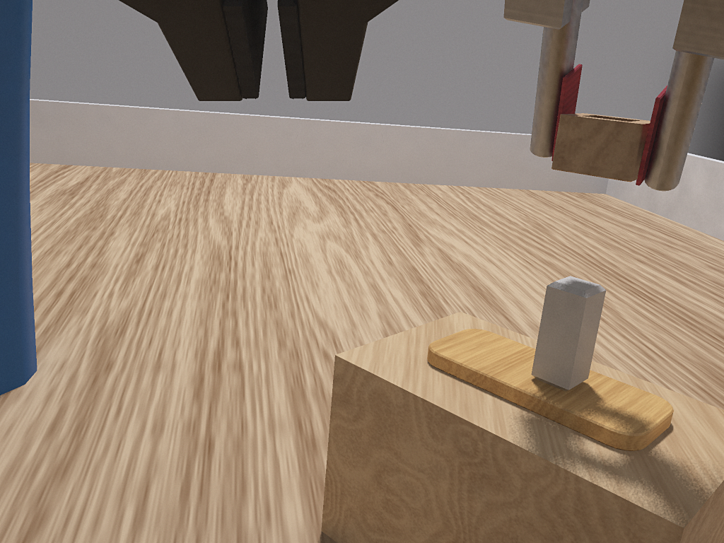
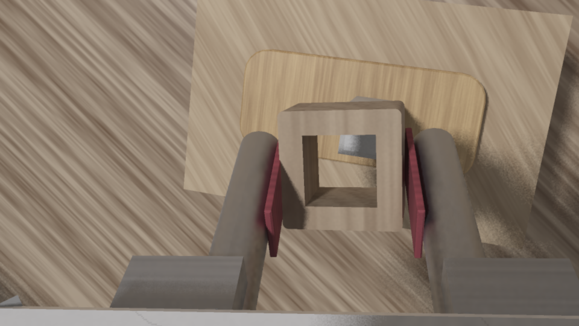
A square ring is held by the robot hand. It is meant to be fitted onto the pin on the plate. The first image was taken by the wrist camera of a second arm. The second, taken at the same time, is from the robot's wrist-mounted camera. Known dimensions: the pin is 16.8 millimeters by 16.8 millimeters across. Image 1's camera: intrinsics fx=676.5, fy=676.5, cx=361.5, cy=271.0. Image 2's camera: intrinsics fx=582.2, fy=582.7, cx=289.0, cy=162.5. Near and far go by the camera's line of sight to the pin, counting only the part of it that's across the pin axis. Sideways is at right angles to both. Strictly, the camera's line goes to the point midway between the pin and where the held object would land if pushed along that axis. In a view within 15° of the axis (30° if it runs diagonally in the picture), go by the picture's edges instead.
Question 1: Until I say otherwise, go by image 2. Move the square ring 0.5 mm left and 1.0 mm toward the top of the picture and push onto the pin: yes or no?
No. That move goes the wrong way. Turn the square ring 9° clockwise, as seen from its back end. Shift the square ring 0.5 mm left and 1.0 mm toward the bottom of the picture. Then slide it straight on.

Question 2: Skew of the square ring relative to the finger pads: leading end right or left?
right
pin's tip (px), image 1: [577, 283]
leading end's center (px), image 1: [600, 172]
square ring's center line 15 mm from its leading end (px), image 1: [608, 131]
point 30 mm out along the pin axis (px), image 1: [591, 207]
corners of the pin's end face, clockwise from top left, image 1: [554, 281], [570, 276], [600, 284], [585, 290]
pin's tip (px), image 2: [364, 134]
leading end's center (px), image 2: [350, 155]
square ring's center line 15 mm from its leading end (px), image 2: [342, 167]
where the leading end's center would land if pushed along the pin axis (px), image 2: [366, 131]
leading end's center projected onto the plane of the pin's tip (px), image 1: [579, 282]
